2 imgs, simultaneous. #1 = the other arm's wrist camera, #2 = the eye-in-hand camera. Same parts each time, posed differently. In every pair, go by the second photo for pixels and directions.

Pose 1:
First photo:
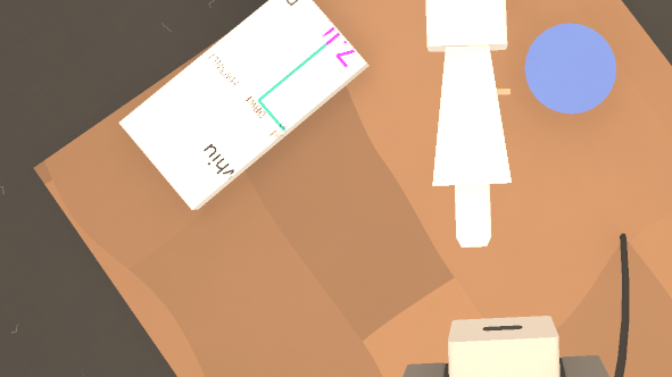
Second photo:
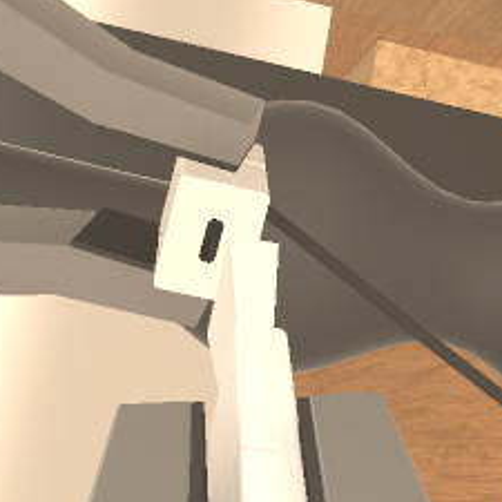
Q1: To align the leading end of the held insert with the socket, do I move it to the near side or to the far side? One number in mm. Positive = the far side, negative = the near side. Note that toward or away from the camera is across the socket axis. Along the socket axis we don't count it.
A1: 3.6
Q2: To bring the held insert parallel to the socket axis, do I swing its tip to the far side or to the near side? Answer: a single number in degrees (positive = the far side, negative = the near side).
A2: 0
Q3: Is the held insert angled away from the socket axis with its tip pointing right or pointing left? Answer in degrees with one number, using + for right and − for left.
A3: 0
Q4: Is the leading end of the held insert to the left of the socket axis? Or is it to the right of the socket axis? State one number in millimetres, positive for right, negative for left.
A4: 4.2
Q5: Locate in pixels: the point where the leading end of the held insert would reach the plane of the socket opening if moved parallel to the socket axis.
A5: (238,217)

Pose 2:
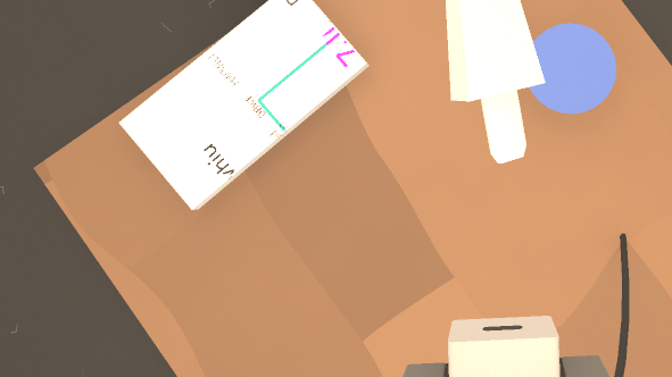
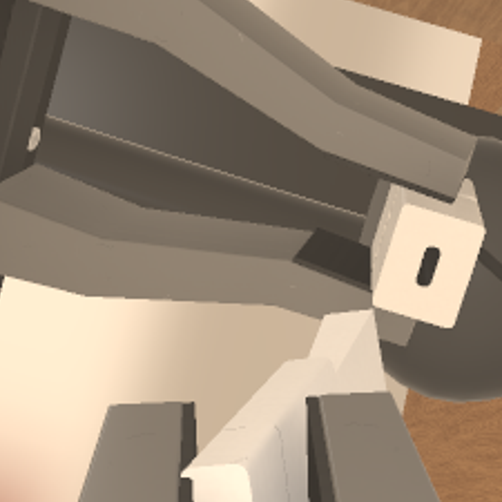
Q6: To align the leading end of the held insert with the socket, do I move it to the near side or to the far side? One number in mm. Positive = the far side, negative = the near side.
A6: 1.0
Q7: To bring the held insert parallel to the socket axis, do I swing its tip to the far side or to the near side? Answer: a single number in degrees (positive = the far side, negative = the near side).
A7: -12
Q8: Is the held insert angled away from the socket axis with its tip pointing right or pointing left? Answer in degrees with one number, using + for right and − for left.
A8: 9
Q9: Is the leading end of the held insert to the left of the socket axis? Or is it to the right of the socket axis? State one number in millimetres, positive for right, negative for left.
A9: -9.1
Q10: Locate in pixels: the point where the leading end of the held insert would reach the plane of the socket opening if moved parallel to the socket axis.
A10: (372,263)

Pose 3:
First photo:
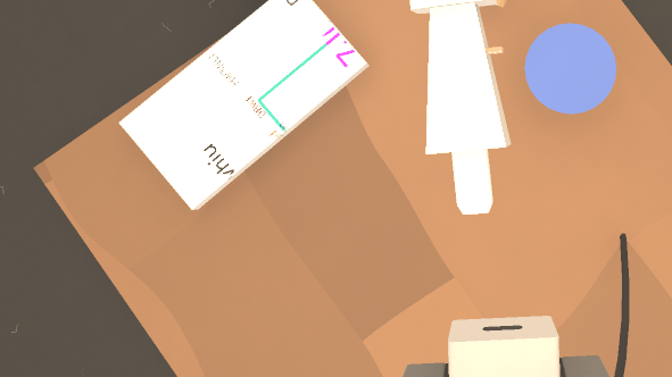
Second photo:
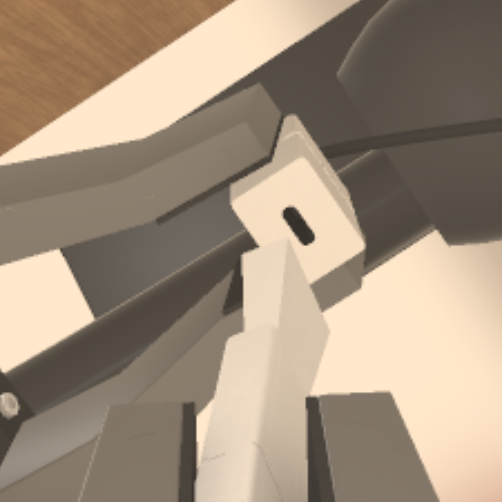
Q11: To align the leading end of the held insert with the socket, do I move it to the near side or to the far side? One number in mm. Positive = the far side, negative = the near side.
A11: 3.5
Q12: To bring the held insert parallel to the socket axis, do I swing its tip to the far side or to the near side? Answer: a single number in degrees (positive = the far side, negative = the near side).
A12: -2
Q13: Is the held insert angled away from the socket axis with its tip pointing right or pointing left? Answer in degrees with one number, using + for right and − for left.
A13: 6
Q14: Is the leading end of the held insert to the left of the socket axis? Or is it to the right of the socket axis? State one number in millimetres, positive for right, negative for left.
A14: -2.0
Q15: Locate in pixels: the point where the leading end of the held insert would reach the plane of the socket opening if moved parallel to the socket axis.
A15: (282,207)
